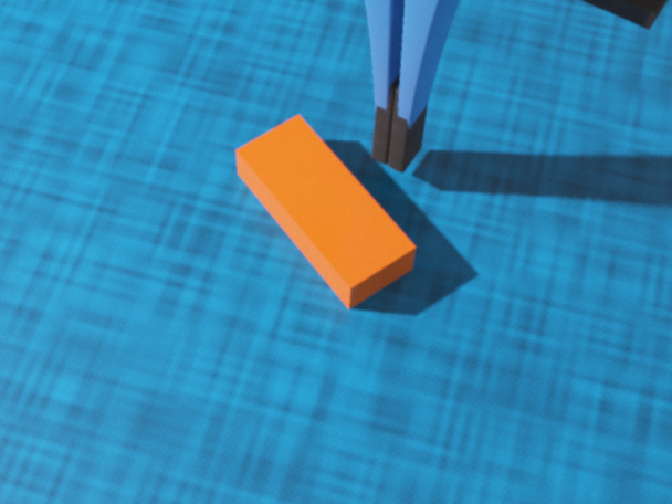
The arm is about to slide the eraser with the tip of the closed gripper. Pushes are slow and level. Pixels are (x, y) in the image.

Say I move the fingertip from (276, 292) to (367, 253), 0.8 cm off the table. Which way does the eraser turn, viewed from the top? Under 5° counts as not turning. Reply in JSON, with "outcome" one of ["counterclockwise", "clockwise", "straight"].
{"outcome": "counterclockwise"}
